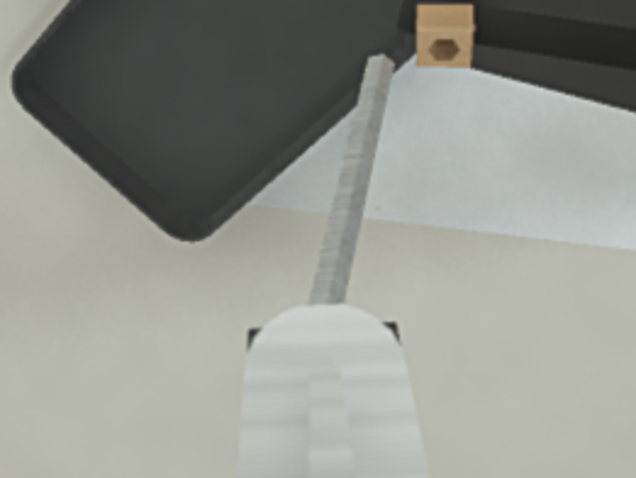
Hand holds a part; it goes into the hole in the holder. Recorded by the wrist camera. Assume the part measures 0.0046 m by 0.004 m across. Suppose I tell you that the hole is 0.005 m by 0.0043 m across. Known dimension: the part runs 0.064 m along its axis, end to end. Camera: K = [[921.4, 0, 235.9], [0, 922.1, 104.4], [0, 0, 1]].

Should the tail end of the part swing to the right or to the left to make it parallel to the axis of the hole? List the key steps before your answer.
Leading end at (380, 65)
30 mm back along its center line: (348, 206)
If it were straight, that would be at (370, 210)
The difference has a component of 22.5 px to the left
At about 7.77 px/mm, that's 22.5 / 7.77 = 2.9 mm
Its tail end leans asin(2.9 / 30) = 6° that way, so its leading end points to the right
Answer: Right
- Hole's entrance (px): (444, 49)
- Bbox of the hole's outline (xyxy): [428, 38, 459, 60]
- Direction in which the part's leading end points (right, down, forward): [0.25, -0.64, 0.72]
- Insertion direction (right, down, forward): [0.16, -0.66, 0.73]
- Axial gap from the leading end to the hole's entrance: 4.3 mm
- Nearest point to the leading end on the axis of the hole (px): (444, 67)
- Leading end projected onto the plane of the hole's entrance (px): (381, 47)
